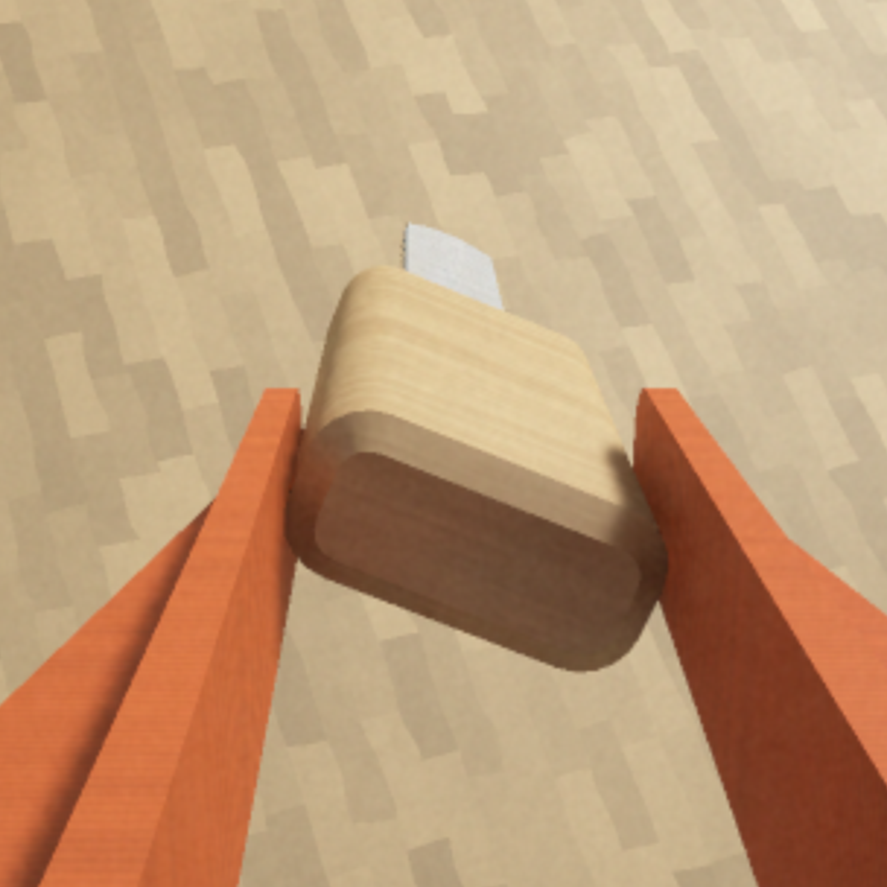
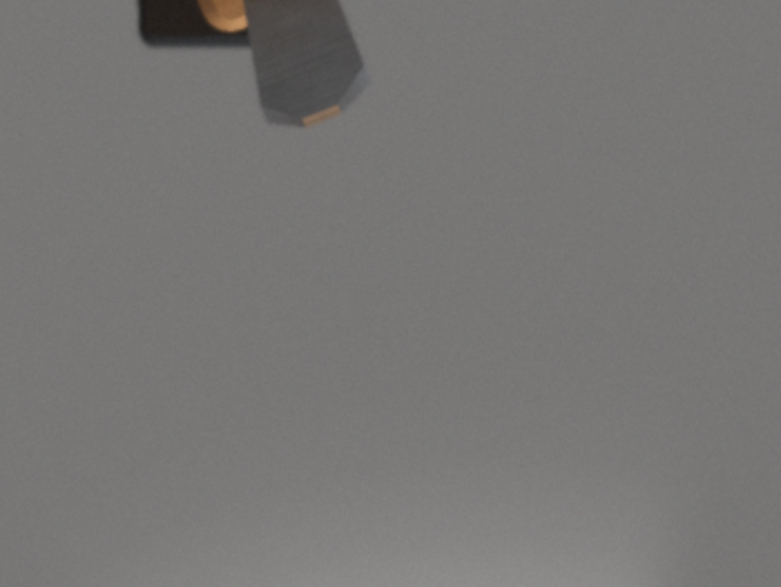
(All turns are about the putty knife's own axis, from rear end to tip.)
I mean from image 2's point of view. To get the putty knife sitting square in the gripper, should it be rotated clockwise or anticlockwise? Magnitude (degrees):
Clockwise, 22°
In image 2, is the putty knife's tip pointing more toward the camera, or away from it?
Toward
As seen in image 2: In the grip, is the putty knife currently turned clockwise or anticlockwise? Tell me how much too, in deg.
Anticlockwise, 22°
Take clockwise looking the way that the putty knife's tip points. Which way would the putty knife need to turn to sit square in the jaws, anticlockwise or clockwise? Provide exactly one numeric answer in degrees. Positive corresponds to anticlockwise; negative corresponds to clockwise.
+22
